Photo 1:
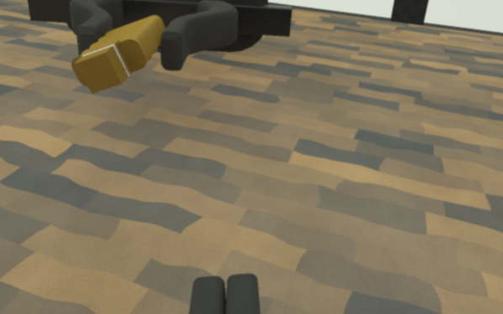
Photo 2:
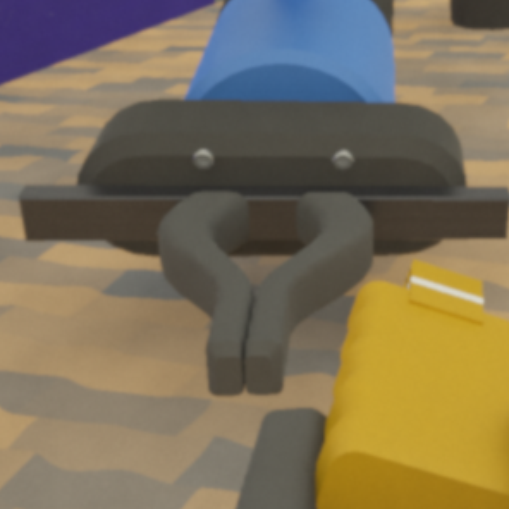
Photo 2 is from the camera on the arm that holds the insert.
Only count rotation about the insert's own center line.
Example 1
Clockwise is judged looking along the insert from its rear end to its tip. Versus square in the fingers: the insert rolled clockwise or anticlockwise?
Clockwise

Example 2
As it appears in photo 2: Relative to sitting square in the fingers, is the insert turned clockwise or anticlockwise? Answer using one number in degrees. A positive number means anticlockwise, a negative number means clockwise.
-23

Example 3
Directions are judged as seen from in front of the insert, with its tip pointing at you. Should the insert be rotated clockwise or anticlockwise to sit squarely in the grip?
Clockwise
